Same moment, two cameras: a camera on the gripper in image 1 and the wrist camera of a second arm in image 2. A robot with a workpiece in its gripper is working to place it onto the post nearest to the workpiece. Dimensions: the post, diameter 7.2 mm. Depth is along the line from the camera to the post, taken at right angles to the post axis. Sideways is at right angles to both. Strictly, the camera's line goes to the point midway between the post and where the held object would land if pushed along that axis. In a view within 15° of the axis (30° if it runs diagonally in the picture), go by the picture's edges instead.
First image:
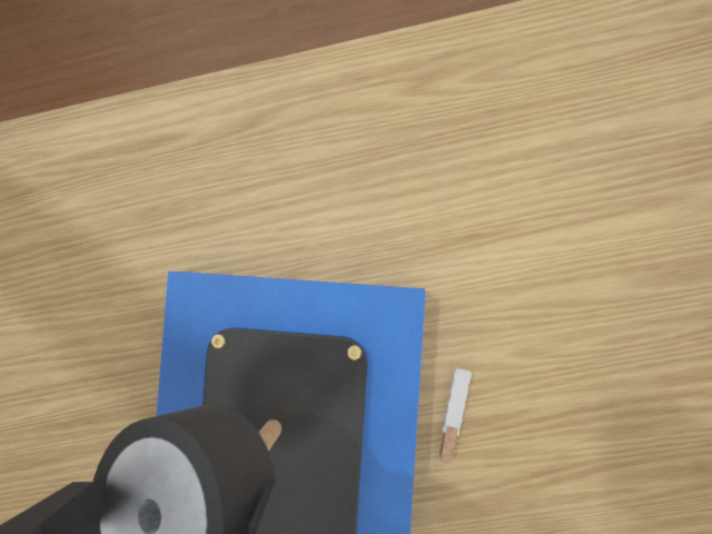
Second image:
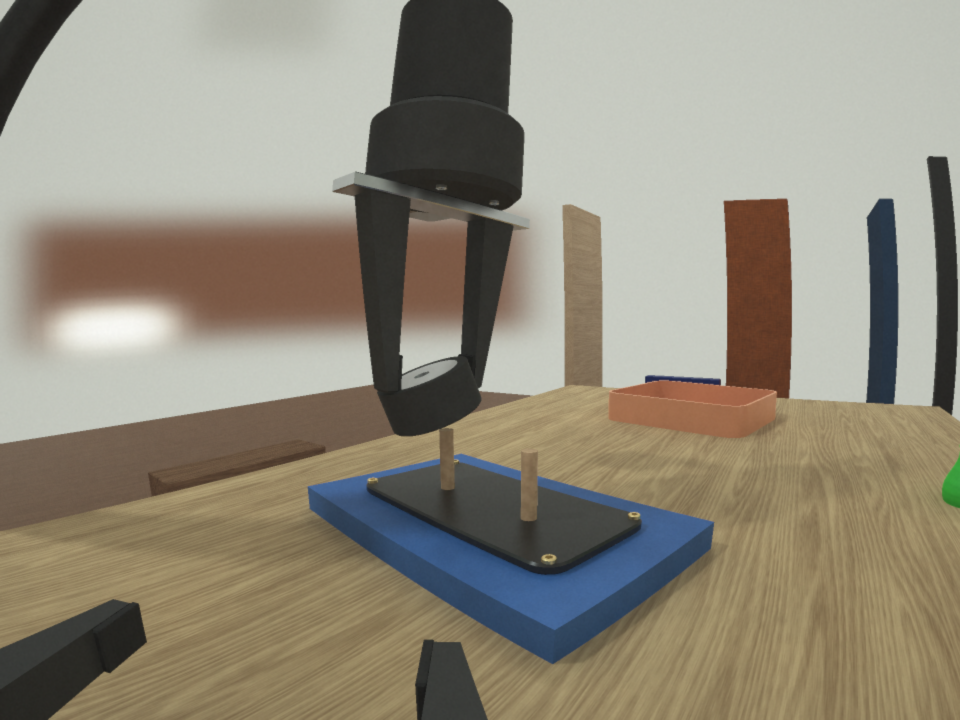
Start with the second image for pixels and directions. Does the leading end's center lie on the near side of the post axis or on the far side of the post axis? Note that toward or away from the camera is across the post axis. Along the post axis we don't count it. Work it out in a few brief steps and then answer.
The second image: leading end at (437, 415), post at (446, 429)
The first image: leading end at (213, 484), post at (244, 467)
Let g be the gap along the axis, d the offset away from the second image's camera, and s the offset to the right in the second image
s ≈ -4.1 mm
In the second image it looks 7.1 mm out along the axis: 0.98 g + 0.22 d = 7.1
In the first image it looks 8.4 mm out along the axis: 0.54 g - 0.84 d + 0.07 s = 8.4
Solving: g = 8.4 mm, d = -5.0 mm
=> near side
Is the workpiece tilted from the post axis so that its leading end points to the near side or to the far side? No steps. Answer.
far side
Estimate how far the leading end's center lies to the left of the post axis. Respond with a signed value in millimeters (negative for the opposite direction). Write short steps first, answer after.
Leading end at (437, 415), post at (446, 429)
Gap along the axis ≈ 8.4 mm
Pushed straight on, it lands at (438, 432)
Its miss has a component of 8.3 px left
Scale that way ≈ 2.01 px/mm
Offset = 8.3 / 2.01 = 4.1 mm
=> 4.1
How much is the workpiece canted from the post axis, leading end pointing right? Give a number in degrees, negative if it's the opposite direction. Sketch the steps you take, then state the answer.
Leading end at (437, 415)
20 mm back along its center line: (422, 378)
If it were straight, that would be at (436, 374)
The difference has a component of 13.7 px left
At about 2.07 px/mm, that's 13.7 / 2.07 = 6.6 mm
Its tail end leans asin(6.6 / 20) = 19° that way, so its leading end points right
=> 19
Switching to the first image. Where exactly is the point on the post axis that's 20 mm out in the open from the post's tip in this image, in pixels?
(216, 505)
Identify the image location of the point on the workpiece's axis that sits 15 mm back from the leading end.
(171, 505)
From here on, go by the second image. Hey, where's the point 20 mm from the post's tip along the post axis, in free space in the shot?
(445, 390)
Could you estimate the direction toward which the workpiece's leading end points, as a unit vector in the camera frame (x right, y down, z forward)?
[0.34, 0.92, 0.21]
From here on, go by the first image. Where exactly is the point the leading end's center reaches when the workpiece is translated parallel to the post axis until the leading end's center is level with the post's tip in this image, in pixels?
(225, 469)
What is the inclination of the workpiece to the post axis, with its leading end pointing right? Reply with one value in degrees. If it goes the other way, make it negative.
20
